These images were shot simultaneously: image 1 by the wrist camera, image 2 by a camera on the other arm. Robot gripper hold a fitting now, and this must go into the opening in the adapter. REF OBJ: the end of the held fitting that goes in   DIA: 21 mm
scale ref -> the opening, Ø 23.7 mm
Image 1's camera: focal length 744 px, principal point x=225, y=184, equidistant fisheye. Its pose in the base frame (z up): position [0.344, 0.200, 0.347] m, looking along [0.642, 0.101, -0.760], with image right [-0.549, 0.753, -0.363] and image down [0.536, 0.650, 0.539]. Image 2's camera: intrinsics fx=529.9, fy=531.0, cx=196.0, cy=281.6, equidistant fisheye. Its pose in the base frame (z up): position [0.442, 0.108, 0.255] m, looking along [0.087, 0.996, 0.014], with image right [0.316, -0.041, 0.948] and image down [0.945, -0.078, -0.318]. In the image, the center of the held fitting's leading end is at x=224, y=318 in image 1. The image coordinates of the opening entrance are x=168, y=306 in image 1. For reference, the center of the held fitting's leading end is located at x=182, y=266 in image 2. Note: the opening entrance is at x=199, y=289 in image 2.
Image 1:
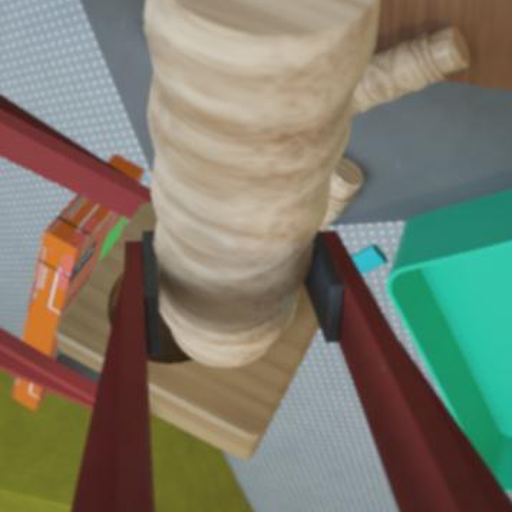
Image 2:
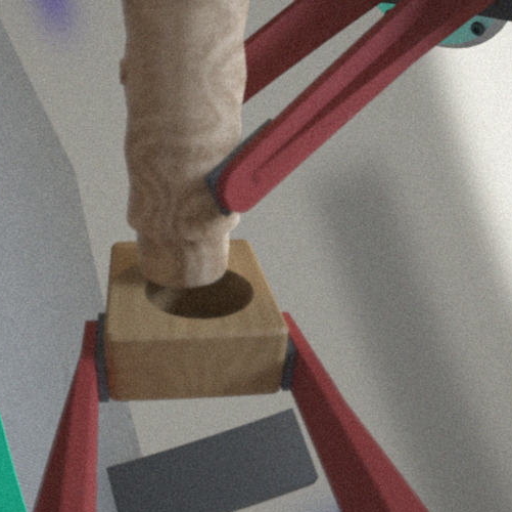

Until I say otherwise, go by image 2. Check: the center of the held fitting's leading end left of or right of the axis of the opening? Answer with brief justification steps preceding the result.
Tip at x=182, y=266, opening at x=199, y=289
Gap along the axis ≈ 0.3 mm
Pushed straight in, it lands at x=182, y=267
Its miss has a component of 17.3 px left
Scale that way ≈ 4.45 px/mm
Offset = 17.3 / 4.45 = 3.9 mm
Final answer: left
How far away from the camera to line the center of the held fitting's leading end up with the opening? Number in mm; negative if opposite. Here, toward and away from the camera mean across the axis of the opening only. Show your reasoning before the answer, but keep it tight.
Image 2: tip at x=182, y=266, opening at x=199, y=289
Image 1: tip at x=224, y=318, opening at x=168, y=306
Let g be the gap along the axis, d the offset away from image 2's camera, and s the offset to the right in image 2
s ≈ -3.9 mm
In image 2 it looks 5.2 mm out along the axis: 0.87 g + 0.49 d + 0.01 s = 5.2
In image 1 it looks 10.5 mm across the axis (right is positive): 0.8 d - 0.6 s = 10.5
Solving: g = 0.3 mm, d = 10.2 mm
Final answer: -10.2
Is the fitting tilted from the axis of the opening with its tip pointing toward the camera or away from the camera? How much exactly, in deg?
0°
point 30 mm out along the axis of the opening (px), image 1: x=167, y=225
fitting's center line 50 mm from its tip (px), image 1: x=244, y=159
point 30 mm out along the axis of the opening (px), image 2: x=203, y=153
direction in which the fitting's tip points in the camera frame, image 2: [-0.02, 0.87, 0.49]
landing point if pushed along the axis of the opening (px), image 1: x=224, y=319
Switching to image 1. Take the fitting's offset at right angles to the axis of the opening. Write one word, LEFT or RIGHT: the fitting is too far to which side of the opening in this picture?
RIGHT
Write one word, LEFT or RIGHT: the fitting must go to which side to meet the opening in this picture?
LEFT
